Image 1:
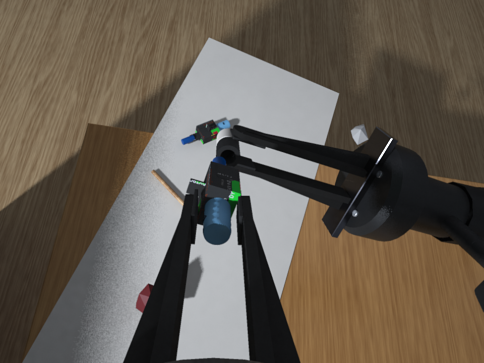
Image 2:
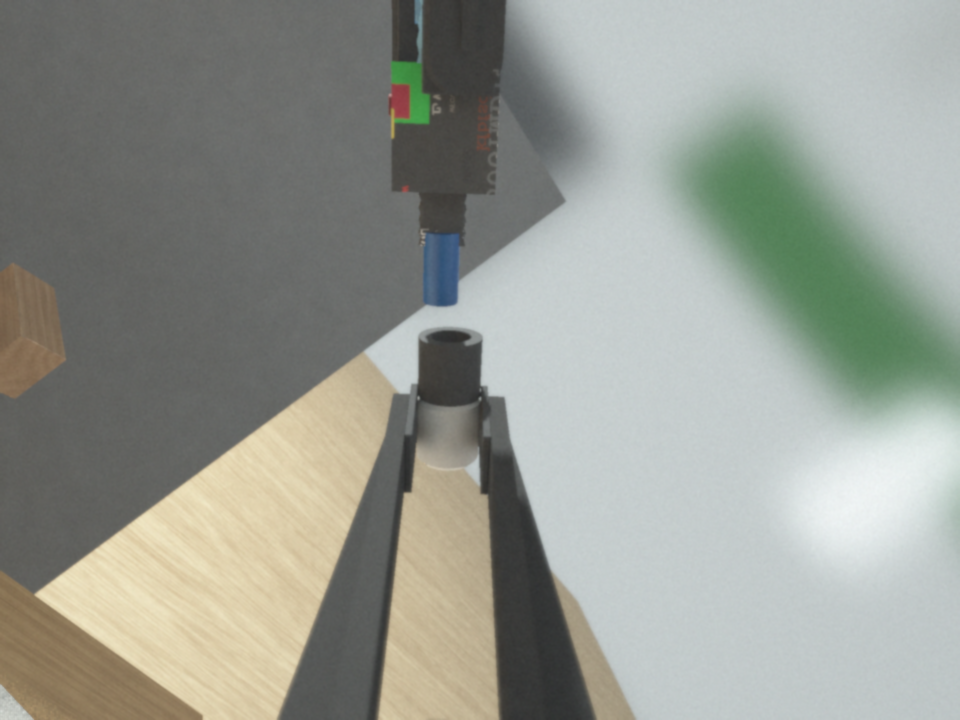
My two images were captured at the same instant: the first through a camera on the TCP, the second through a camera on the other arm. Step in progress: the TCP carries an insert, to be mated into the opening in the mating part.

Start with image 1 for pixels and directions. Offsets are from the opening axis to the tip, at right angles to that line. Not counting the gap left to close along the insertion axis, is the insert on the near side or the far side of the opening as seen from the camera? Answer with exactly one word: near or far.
far
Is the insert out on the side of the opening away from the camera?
Yes
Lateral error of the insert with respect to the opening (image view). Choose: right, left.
Left
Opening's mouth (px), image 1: (228, 156)
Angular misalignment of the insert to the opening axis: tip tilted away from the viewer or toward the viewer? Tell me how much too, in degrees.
0°
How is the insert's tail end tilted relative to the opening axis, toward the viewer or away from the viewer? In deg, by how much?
0°
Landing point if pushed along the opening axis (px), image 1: (219, 158)
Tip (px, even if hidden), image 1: (218, 162)
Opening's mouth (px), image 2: (450, 336)
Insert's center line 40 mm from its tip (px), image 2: (444, 123)
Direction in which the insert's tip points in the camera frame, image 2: [-0.04, 0.94, 0.33]
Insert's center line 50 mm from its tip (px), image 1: (217, 207)
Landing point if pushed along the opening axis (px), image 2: (439, 329)
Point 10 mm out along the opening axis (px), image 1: (228, 163)
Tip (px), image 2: (440, 302)
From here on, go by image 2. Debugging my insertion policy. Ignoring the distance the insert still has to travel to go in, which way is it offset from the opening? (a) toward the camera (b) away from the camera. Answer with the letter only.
b
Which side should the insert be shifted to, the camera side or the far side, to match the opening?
The camera side, 5 mm.
